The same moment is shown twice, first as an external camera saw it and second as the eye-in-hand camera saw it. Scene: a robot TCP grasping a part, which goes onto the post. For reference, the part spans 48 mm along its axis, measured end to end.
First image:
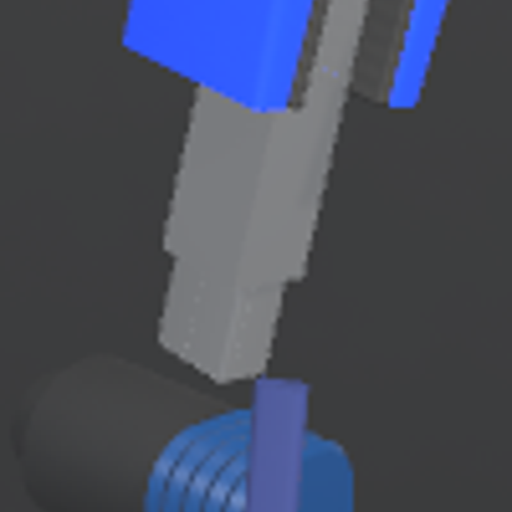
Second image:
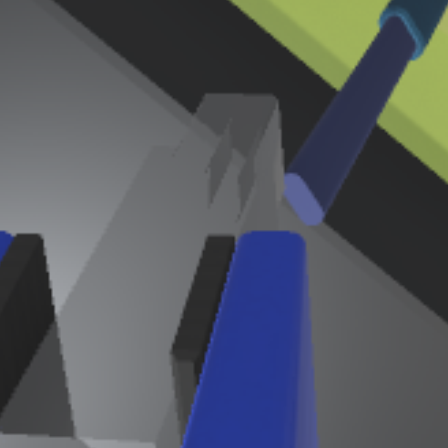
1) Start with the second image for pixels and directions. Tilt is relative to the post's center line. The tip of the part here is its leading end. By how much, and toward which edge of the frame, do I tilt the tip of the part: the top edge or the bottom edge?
8° toward the bottom edge

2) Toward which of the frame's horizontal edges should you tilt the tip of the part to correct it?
Toward the bottom edge

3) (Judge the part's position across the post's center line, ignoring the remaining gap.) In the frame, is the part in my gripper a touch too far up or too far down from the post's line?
up

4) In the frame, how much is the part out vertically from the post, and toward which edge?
6.5 mm, toward the top edge

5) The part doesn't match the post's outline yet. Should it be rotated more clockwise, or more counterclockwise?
It should be rotated more counterclockwise.

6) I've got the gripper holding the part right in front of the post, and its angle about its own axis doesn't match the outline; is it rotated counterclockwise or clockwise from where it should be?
It's rotated 32° clockwise from where it should be.

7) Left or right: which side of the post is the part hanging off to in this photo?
left

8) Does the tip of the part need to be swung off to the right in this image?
Yes.
